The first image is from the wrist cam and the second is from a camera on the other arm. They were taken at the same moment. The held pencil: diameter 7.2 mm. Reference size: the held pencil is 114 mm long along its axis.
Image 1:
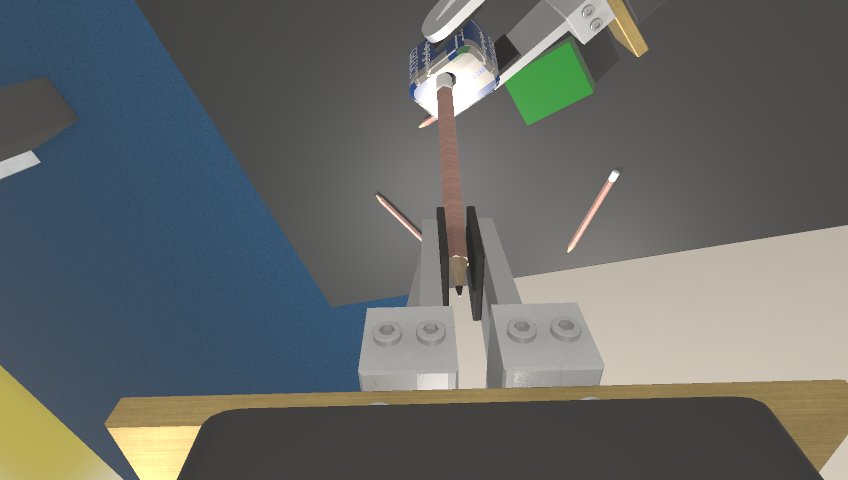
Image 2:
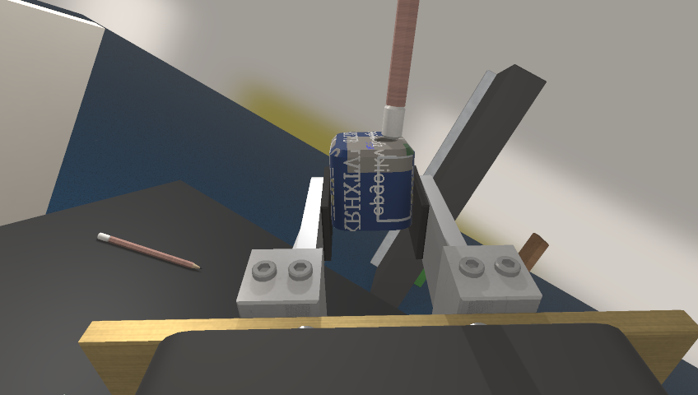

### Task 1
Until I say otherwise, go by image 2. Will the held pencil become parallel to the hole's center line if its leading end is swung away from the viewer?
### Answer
no

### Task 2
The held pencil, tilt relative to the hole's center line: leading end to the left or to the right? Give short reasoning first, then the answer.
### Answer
Leading end at [391, 137]
30 mm back along its center line: [402, 47]
If it were straight, that would be at [393, 47]
The difference has a component of 9.2 px to the right
At about 3.08 px/mm, that's 9.2 / 3.08 = 3.0 mm
Its rear end leans asin(3.0 / 30) = 6° that way, so its leading end points to the left
Answer: left

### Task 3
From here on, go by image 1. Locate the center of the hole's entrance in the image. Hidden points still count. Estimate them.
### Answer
[446, 80]

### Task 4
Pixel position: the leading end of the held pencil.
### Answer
[443, 79]

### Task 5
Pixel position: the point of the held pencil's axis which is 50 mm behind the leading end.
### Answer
[448, 150]

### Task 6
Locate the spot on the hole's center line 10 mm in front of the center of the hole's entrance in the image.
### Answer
[447, 95]

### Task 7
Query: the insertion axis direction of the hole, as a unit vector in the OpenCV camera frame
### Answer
[-0.02, -0.82, 0.57]

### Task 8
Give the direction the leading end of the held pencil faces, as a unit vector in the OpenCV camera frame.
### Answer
[-0.01, -0.75, 0.66]

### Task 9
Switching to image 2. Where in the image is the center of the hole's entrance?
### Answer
[385, 139]

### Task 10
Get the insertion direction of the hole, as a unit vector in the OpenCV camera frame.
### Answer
[0.01, 0.94, 0.33]

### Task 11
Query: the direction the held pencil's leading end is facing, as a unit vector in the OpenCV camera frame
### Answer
[-0.08, 0.92, 0.39]

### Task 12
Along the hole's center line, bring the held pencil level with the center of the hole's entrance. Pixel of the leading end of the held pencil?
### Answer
[391, 139]

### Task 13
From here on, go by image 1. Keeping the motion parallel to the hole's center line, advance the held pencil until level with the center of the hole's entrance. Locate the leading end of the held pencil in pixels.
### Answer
[443, 78]
